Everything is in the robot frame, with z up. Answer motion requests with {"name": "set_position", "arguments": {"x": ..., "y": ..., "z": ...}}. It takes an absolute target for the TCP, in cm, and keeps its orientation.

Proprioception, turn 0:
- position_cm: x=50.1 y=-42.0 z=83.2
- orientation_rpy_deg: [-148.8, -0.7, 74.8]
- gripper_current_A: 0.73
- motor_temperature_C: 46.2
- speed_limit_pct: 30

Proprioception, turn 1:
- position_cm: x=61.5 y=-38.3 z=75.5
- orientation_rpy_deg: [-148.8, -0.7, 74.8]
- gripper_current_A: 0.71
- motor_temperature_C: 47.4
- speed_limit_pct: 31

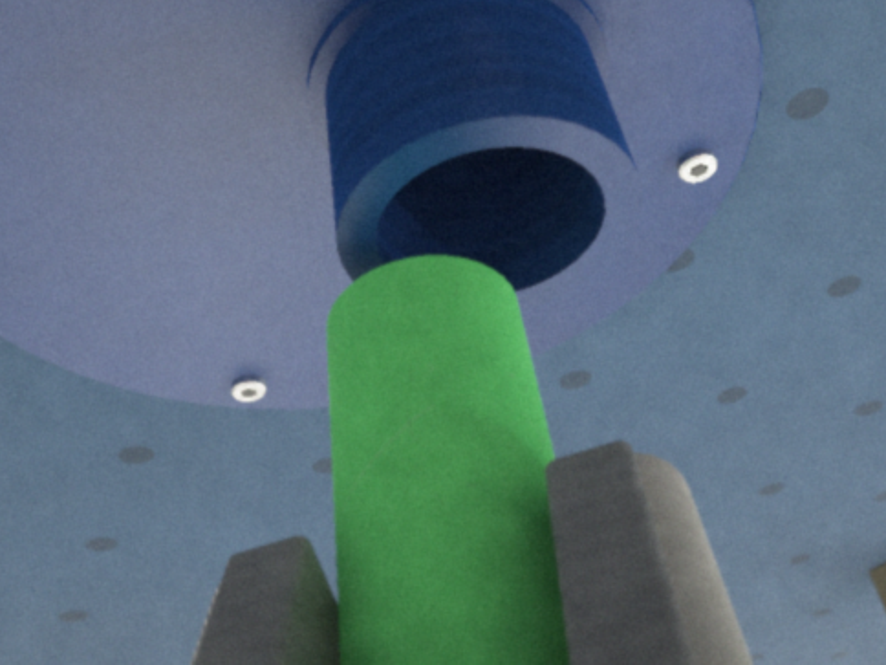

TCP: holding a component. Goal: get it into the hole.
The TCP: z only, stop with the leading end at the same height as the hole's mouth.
{"name": "set_position", "arguments": {"x": 61.5, "y": -38.3, "z": 75.1}}
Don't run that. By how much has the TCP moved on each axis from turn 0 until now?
x=11.4 y=3.7 z=-7.7
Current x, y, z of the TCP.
x=61.5 y=-38.3 z=75.5
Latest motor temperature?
47.4 C
